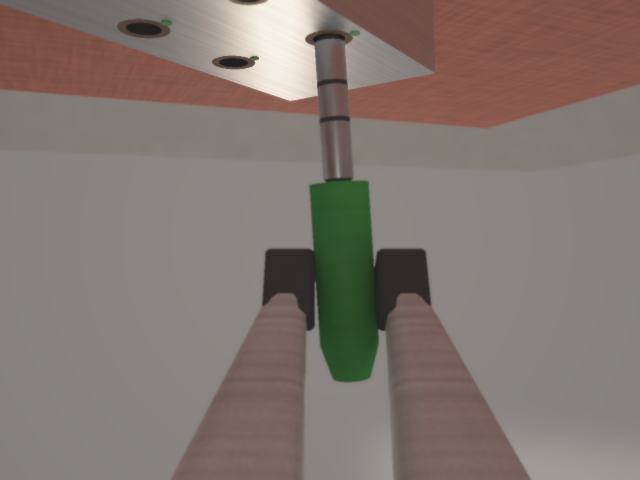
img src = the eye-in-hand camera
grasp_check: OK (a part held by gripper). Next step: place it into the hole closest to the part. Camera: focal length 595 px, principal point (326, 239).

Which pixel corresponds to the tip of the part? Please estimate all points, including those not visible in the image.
(329, 39)
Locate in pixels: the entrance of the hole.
(328, 38)
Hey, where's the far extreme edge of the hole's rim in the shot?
(329, 44)
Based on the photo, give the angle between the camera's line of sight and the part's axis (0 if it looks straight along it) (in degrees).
73 deg
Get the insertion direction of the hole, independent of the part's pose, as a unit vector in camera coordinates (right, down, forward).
[-0.03, -1.00, 0.02]
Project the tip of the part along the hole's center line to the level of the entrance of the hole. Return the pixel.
(329, 37)
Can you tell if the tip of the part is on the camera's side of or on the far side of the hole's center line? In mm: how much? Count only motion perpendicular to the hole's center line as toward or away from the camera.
Camera's side, 1 mm
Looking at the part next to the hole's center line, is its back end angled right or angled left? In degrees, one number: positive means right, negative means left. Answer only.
2
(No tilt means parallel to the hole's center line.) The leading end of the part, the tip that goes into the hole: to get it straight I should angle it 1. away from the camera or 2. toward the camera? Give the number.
1
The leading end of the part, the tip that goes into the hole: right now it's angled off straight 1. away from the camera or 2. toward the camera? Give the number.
2
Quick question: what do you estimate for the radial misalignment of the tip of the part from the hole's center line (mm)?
1 mm
